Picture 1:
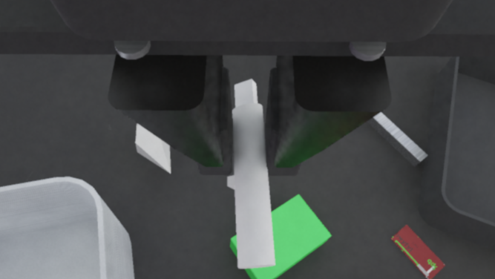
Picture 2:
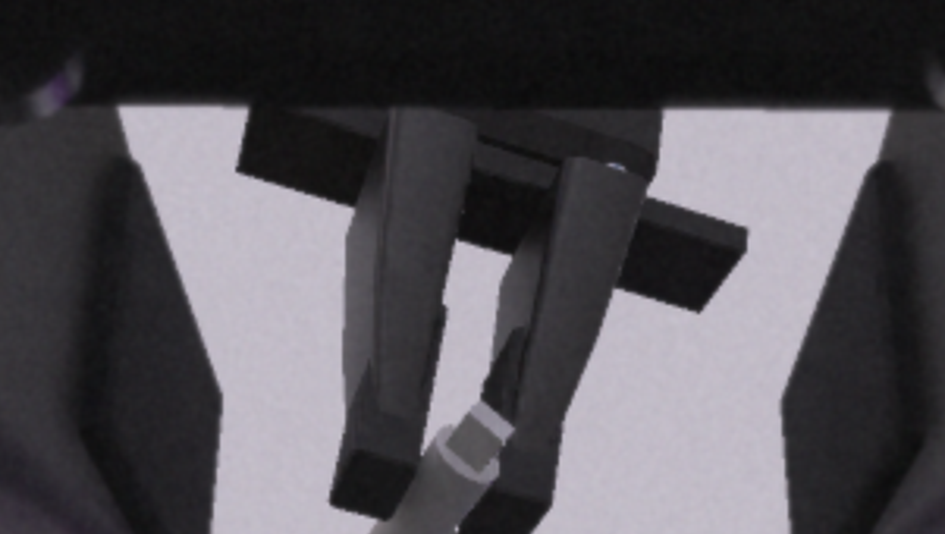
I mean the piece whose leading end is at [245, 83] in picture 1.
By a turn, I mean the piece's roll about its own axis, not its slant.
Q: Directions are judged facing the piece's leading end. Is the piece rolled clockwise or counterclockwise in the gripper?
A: clockwise

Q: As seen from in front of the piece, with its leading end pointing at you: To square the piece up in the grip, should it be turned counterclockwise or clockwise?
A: counterclockwise

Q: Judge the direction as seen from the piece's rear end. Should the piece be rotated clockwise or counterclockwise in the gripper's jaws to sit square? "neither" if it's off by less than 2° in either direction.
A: clockwise

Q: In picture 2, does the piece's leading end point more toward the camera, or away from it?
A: toward
